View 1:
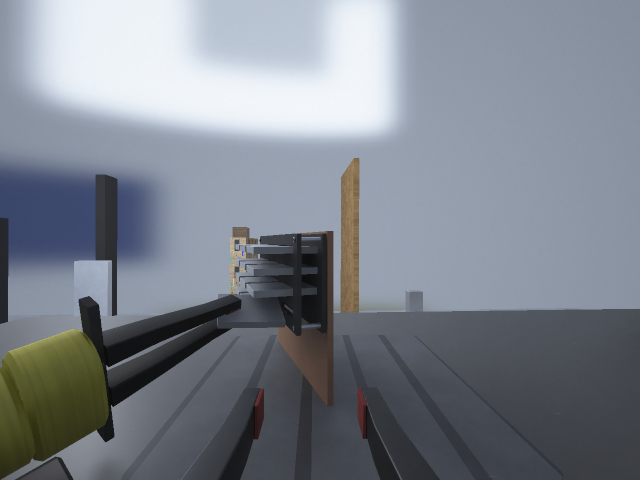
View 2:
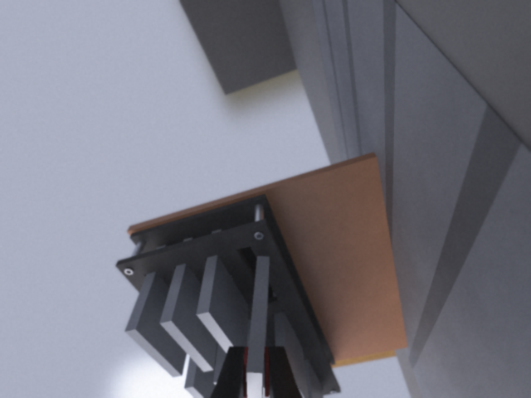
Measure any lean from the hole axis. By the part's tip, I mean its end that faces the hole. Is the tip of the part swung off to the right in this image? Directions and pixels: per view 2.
Yes.

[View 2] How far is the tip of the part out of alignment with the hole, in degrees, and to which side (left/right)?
4 degrees, right

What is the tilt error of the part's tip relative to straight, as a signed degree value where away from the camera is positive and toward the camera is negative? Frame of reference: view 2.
-2°

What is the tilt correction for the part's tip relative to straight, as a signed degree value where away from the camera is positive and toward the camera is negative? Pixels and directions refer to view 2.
+2°

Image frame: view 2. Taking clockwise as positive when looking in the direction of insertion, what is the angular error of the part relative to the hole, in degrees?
20°

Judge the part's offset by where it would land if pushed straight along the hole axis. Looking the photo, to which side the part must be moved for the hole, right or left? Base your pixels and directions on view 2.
Left
